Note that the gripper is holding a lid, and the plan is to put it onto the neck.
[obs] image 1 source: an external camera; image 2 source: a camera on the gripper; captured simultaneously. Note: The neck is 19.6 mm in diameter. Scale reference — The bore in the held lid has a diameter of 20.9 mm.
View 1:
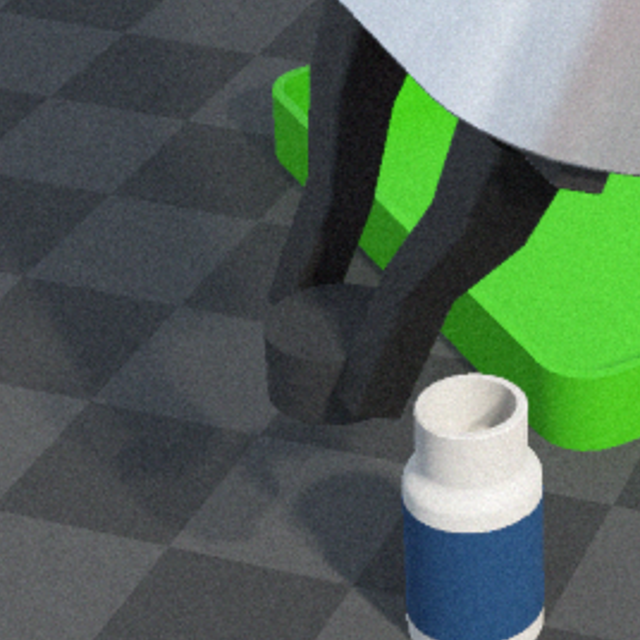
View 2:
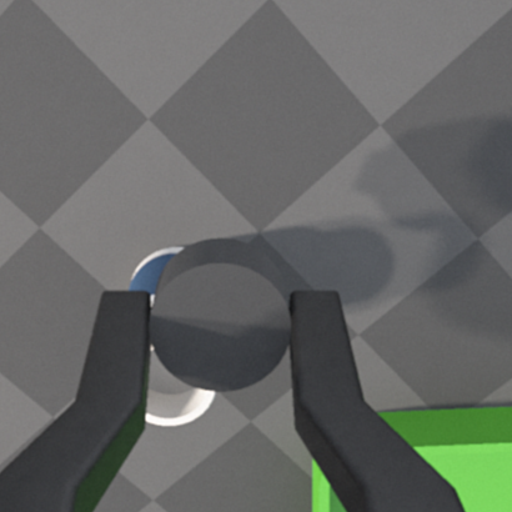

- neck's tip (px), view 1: (470, 404)
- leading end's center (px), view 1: (338, 385)
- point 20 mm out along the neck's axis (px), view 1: (468, 306)
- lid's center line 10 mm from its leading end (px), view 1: (336, 336)
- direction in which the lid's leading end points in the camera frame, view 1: [-0.04, 0.90, 0.42]
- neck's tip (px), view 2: (167, 384)
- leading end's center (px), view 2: (220, 300)
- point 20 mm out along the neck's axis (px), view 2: (160, 438)
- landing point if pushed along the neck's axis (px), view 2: (220, 291)
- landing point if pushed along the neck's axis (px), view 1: (339, 404)
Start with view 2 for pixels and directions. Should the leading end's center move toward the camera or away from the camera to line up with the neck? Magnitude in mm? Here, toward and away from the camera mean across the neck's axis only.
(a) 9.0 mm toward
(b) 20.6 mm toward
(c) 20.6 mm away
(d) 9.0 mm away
c
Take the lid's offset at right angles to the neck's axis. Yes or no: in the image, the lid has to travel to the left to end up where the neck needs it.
Yes
